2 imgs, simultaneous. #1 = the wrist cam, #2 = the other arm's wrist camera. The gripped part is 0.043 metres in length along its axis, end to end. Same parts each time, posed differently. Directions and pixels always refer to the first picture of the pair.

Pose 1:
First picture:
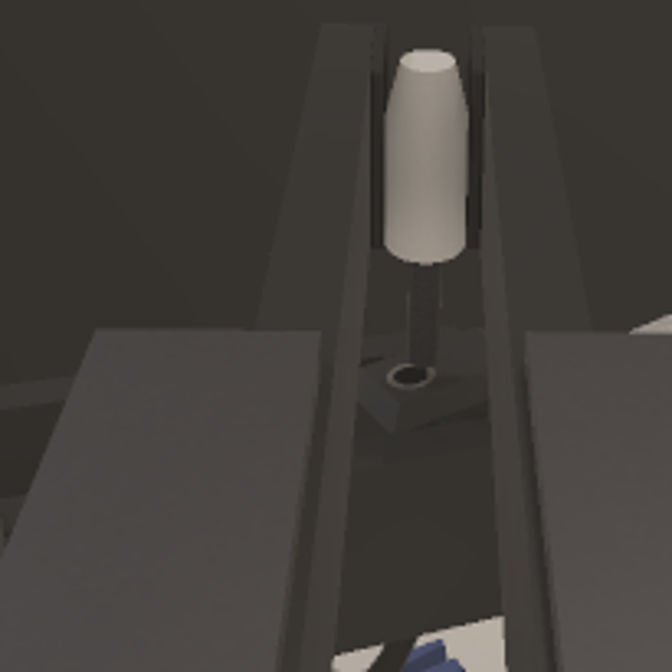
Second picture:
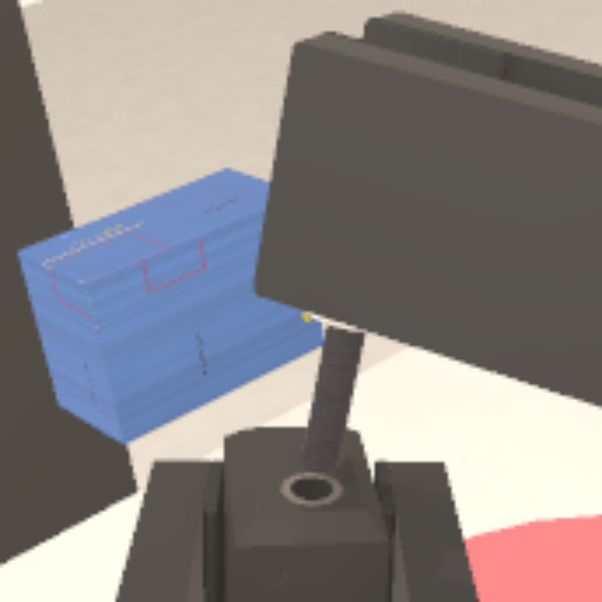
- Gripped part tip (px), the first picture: [423, 362]

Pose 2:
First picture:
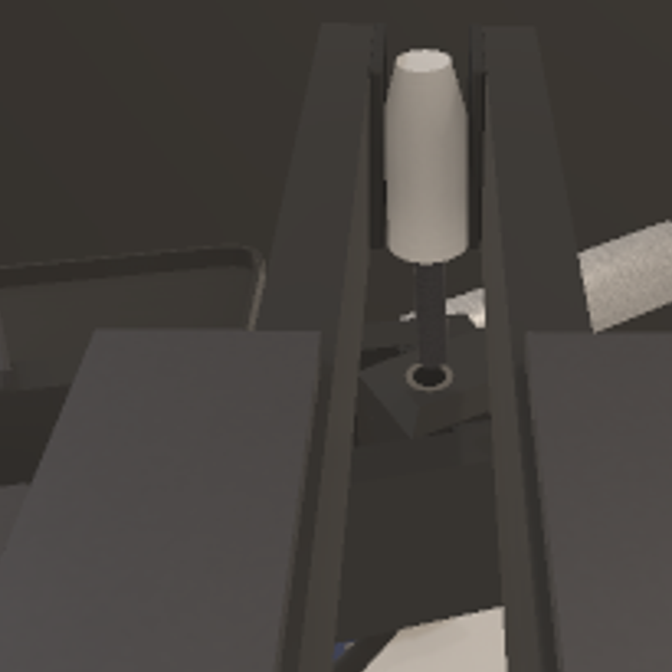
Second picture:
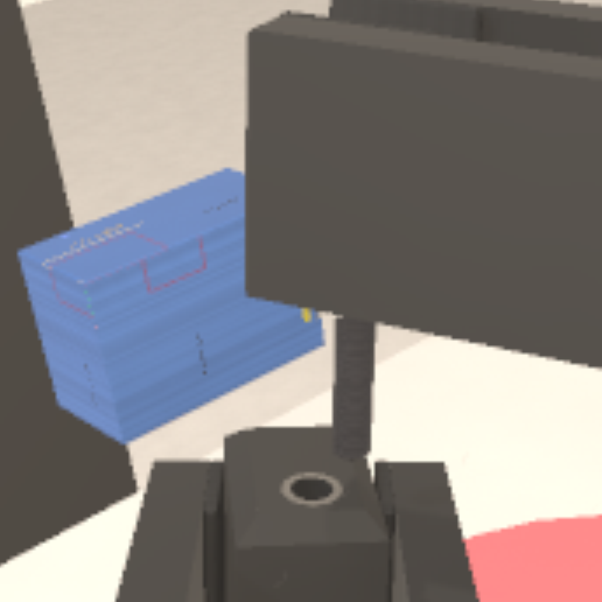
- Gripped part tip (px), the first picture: [432, 362]

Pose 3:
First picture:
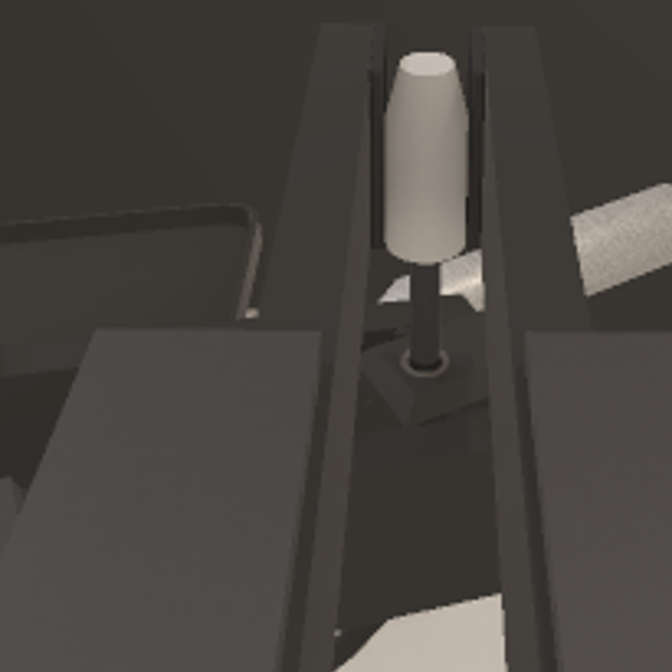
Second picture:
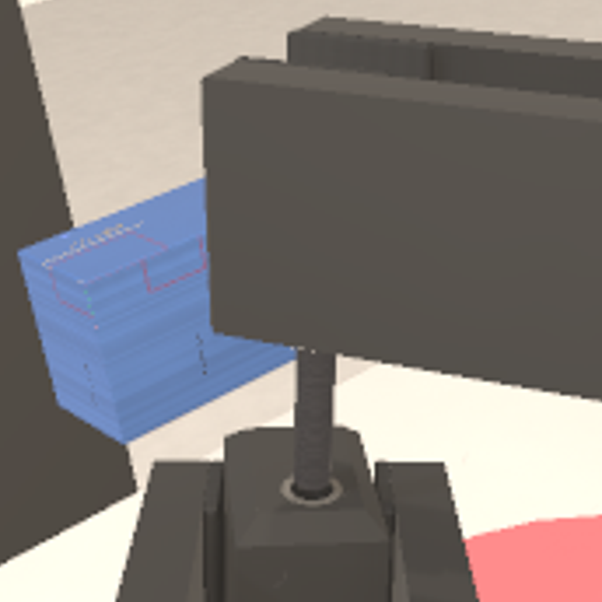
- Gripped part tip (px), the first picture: [424, 357]

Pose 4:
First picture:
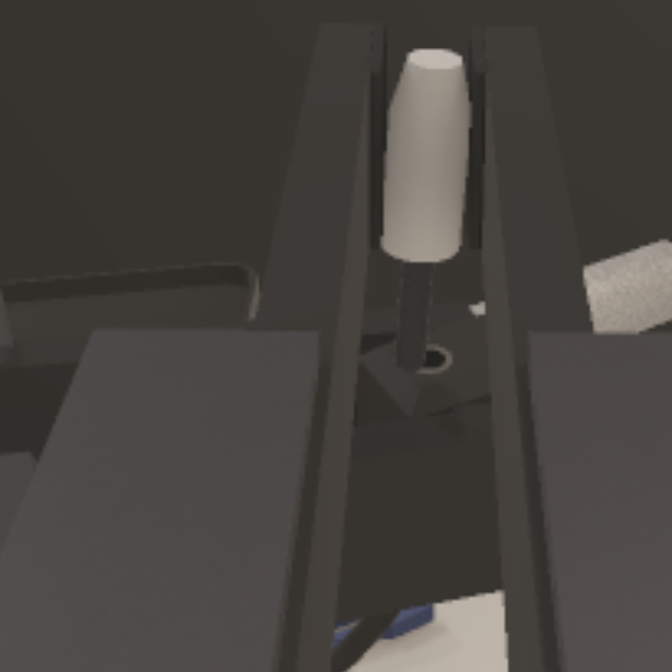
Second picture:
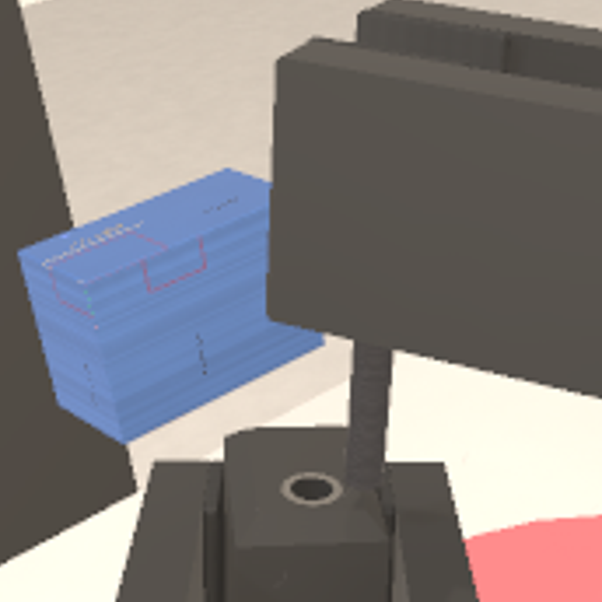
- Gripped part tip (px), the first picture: [409, 365]
